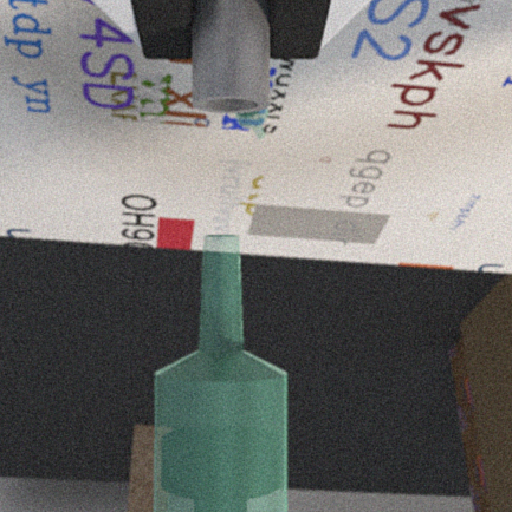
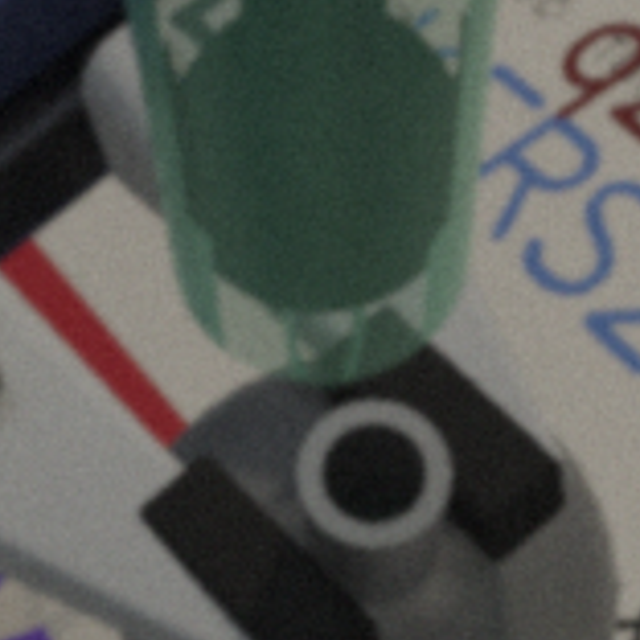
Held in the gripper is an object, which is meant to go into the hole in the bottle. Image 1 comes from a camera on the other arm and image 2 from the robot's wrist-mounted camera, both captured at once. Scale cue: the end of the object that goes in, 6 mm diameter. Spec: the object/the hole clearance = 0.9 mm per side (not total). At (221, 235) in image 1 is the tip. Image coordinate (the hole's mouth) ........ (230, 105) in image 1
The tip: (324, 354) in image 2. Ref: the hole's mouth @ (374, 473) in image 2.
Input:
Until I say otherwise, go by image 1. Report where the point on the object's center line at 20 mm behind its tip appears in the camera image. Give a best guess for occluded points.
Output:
(221, 383)
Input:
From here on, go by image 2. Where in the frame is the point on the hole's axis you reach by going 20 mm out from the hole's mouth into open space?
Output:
(379, 379)
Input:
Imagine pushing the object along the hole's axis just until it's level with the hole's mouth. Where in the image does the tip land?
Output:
(324, 446)
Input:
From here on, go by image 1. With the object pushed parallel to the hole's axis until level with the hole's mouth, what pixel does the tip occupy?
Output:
(221, 98)
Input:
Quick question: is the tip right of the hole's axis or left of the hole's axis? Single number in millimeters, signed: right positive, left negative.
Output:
-1
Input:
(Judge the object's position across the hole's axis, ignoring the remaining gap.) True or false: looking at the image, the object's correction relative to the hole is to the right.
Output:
True
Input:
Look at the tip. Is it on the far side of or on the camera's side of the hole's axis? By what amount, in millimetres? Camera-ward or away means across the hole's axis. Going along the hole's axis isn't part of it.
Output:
4 mm to the camera's side
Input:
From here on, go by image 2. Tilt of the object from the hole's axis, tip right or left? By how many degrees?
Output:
1 degree right
